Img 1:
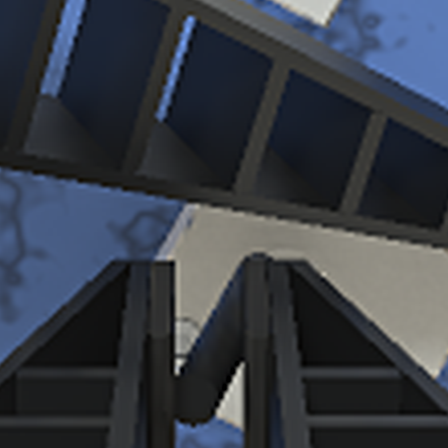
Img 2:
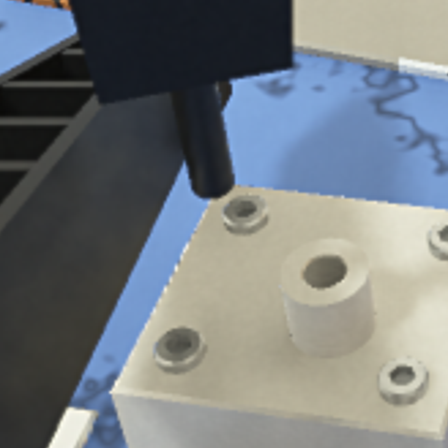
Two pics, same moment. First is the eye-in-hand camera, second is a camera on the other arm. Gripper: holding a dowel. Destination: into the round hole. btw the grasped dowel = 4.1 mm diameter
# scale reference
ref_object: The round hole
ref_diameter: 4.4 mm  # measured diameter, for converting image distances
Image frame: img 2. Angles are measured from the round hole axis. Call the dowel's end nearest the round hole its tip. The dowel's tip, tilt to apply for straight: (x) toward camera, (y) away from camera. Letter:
x
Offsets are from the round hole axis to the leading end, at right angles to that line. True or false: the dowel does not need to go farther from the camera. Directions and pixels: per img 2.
False
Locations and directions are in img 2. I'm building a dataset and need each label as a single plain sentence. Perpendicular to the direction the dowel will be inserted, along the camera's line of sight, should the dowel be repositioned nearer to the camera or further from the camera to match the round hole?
It should be repositioned further from the camera.
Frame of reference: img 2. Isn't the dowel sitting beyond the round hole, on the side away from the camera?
No
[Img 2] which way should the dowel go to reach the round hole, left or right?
right
